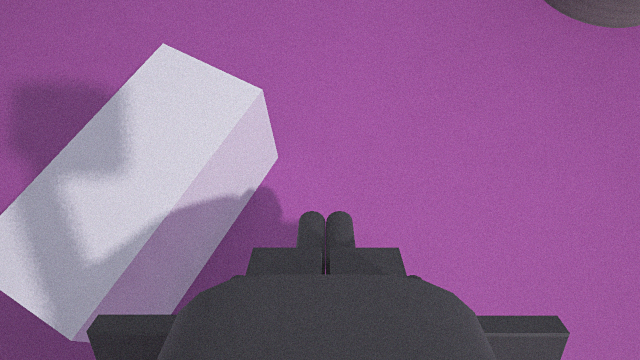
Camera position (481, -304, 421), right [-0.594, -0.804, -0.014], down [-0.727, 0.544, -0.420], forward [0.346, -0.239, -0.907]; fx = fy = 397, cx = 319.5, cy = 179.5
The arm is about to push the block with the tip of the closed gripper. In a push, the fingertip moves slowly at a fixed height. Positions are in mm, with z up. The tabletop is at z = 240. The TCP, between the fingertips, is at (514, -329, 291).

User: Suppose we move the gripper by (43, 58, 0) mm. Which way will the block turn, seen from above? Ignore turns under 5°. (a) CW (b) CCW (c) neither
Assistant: a

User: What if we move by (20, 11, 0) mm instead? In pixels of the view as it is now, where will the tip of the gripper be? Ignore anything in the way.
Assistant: (267, 204)

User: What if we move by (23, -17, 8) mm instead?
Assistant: (324, 145)

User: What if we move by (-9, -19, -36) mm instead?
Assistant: (372, 244)

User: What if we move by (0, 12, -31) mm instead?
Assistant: (301, 269)

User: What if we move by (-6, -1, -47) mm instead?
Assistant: (334, 270)

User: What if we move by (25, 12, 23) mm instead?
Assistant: (244, 164)

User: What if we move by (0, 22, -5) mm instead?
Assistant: (273, 269)
